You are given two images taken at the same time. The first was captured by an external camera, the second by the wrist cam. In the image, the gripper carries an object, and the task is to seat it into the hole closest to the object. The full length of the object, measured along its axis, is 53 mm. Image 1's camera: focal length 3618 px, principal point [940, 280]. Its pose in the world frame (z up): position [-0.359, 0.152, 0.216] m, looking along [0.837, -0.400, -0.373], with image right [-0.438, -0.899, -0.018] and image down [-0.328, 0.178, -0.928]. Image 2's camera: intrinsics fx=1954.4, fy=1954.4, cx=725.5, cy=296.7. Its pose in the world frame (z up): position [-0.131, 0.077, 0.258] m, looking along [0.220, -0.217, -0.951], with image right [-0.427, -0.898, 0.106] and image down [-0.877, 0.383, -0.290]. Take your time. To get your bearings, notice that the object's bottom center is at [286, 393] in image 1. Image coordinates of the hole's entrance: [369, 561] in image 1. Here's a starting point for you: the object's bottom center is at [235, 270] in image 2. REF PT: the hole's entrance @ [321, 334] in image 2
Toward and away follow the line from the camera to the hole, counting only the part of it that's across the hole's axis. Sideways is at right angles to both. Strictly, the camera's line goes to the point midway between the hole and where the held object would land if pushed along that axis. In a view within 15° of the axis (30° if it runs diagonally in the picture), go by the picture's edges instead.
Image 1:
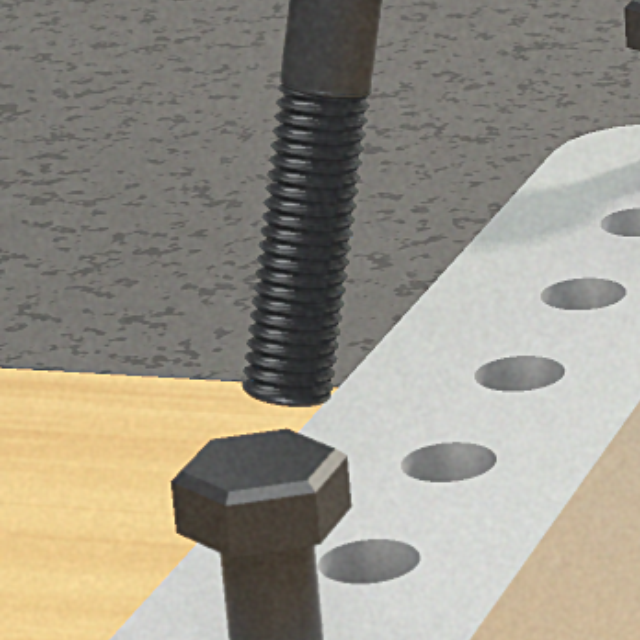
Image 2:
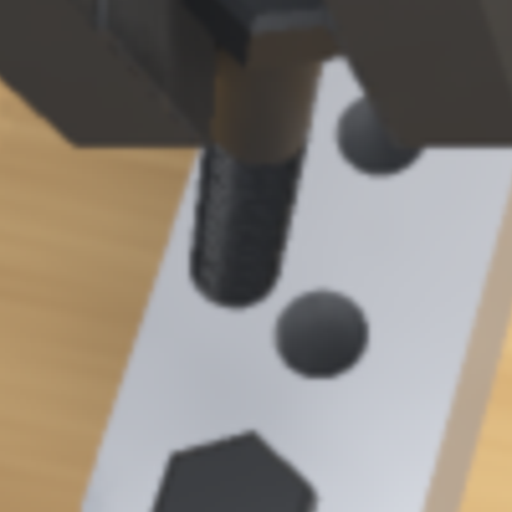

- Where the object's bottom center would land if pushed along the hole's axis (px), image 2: [257, 320]
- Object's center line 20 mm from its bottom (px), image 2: [251, 167]
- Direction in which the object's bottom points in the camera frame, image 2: [-0.28, 0.40, 0.87]
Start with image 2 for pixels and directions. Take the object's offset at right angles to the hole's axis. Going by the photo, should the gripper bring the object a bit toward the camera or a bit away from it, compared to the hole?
A bit toward the camera, 4 mm.
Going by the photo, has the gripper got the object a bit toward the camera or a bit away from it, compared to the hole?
A bit away from the camera, 4 mm.
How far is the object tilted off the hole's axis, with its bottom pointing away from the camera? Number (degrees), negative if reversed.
-2
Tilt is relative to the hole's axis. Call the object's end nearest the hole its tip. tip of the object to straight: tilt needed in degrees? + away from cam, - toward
+2°
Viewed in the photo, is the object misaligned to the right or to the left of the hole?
Left
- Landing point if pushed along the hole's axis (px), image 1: [301, 556]
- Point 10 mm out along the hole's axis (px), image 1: [360, 459]
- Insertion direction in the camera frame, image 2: [-0.11, 0.29, 0.95]
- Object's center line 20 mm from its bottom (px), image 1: [314, 174]
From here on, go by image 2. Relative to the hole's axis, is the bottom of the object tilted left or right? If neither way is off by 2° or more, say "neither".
Left
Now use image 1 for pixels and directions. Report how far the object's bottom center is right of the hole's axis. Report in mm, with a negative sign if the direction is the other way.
-6
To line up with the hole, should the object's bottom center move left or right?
Right
